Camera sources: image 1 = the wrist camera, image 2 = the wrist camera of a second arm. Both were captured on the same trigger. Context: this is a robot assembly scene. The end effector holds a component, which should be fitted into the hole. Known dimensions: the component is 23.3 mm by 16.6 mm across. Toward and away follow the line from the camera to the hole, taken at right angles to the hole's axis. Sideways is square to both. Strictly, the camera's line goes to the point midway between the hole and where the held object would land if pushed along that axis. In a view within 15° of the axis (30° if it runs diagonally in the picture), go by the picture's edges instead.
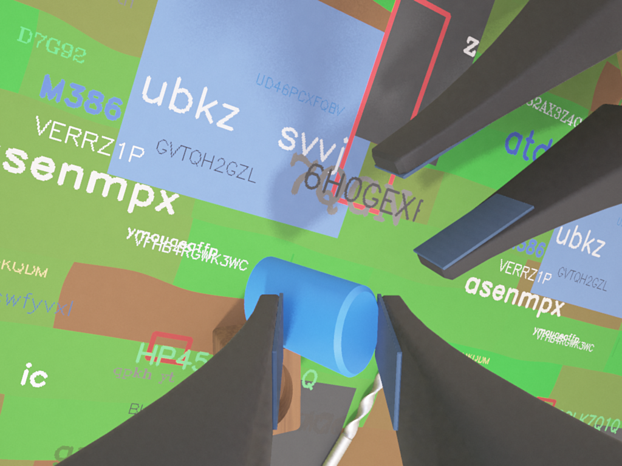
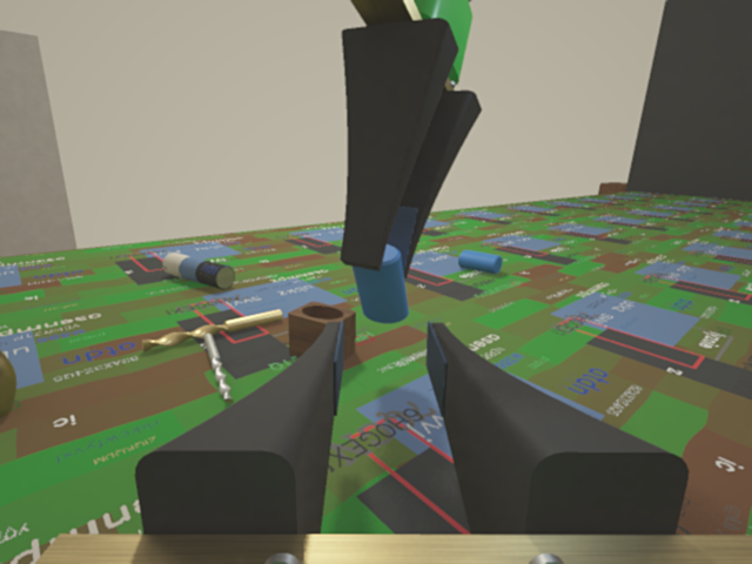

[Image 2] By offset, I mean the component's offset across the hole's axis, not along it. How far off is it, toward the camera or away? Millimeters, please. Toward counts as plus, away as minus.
+16 mm
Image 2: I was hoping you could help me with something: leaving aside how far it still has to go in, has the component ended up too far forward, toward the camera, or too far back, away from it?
forward
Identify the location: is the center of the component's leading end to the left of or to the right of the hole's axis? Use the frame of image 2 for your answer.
right
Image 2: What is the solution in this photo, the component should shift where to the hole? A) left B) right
A
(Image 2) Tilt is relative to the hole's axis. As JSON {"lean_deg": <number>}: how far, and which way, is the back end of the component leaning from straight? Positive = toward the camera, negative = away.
{"lean_deg": 20}
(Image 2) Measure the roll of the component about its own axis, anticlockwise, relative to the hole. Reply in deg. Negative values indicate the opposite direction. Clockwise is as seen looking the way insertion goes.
0
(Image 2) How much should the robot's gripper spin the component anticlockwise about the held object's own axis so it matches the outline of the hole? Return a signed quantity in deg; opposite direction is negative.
0
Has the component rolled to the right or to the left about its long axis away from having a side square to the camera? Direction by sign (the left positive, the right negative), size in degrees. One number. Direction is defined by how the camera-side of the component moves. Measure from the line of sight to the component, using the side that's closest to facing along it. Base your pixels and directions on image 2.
33
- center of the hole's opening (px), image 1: (267, 395)
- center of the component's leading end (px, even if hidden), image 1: (264, 295)
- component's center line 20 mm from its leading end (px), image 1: (316, 315)
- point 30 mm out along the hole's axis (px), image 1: (304, 450)
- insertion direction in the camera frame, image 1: [-0.39, -0.23, 0.89]
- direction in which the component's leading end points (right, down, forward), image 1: [-0.71, -0.19, 0.68]
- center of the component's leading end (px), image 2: (385, 312)
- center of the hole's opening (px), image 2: (322, 312)
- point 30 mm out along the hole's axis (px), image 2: (322, 255)
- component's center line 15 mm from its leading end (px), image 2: (381, 288)
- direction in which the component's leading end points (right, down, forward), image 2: [0.16, 0.79, 0.59]
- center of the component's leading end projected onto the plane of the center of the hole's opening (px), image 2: (385, 325)
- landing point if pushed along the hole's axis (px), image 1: (257, 288)
